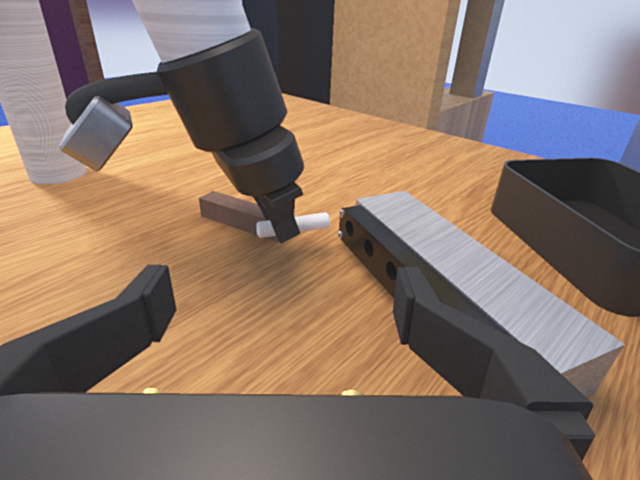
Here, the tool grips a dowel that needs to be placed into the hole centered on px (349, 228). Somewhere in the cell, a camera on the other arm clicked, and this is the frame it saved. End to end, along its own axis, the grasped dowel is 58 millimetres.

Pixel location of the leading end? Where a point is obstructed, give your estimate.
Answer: [328, 220]

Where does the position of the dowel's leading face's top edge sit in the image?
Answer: [327, 214]

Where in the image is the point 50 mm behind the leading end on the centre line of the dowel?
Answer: [267, 228]

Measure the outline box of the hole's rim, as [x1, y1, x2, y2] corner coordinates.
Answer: [345, 220, 353, 236]

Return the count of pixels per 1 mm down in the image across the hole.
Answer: 1.3

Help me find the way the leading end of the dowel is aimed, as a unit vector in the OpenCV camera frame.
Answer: [0.96, -0.15, 0.23]

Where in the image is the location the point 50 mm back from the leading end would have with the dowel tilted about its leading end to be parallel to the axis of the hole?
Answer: [269, 231]

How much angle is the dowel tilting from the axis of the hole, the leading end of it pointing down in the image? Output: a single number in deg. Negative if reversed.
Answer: 3

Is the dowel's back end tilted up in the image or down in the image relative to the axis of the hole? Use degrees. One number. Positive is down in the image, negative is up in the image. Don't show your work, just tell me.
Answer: -3

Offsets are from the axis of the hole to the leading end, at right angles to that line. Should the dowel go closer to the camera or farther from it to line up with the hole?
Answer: Closer

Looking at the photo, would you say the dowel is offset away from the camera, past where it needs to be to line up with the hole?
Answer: Yes

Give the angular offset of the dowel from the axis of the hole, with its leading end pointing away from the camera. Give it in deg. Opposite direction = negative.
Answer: -8
